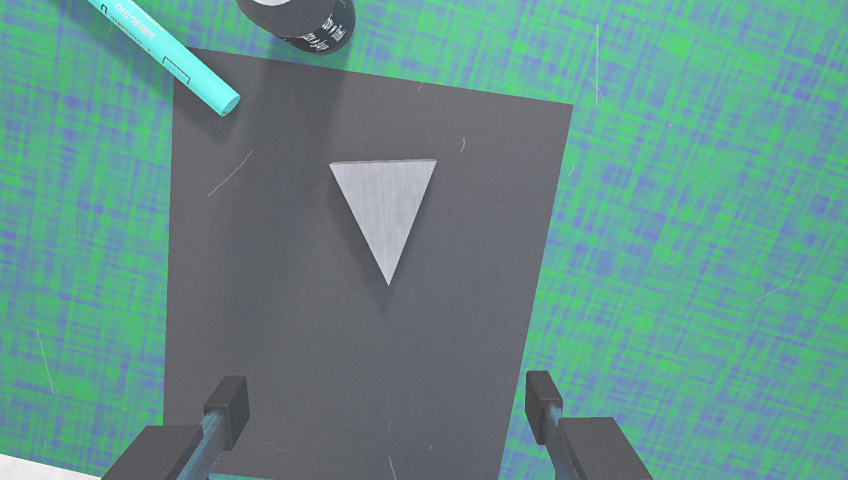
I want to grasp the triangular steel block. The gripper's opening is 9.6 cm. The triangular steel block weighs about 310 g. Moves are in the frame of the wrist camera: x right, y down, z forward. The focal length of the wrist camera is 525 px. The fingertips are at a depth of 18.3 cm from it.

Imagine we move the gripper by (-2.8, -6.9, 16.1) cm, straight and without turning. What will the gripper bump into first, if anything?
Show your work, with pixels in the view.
Path of the gripper's tip: (387, 394) to (361, 215)
Height above the table: 15.9 cm to -1.4 cm
After 16.4 cm, a finger hits the table at (439, 211).
Answer: The table

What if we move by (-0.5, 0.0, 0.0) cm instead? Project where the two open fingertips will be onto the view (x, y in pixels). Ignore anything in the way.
(235, 396) and (511, 391)

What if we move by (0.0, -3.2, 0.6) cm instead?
(254, 301) and (521, 297)

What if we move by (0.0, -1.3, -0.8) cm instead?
(240, 364) and (529, 359)

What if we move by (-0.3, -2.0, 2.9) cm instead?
(264, 324) and (503, 320)

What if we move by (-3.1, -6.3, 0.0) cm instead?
(158, 214) and (435, 211)

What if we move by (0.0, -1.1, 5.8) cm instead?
(291, 335) and (500, 332)

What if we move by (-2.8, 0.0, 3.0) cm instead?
(203, 374) and (441, 370)
